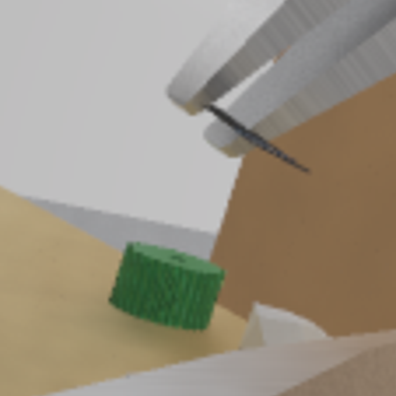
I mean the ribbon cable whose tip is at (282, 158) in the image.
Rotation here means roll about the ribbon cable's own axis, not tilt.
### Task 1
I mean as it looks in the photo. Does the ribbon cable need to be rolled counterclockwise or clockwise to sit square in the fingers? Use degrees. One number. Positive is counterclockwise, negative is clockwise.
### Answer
-20
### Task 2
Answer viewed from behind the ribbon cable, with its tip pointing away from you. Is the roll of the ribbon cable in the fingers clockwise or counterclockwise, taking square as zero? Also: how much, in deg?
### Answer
clockwise, 20°
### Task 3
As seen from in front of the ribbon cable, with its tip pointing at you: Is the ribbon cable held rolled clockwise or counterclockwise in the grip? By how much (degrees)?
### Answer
counterclockwise, 20°
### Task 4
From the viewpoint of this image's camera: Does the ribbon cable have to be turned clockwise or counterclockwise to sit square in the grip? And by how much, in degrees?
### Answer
clockwise, 20°
